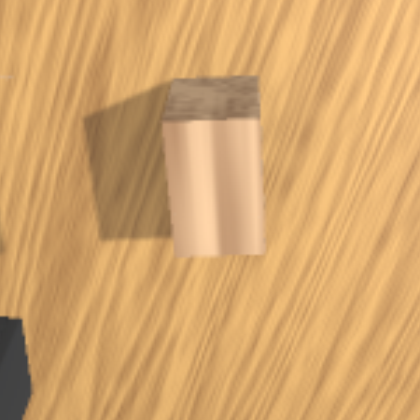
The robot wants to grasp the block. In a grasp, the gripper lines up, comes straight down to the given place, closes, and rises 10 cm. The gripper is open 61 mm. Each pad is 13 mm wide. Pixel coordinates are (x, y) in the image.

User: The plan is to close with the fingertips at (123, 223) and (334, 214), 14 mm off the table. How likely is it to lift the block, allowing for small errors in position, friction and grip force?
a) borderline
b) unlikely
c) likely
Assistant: c
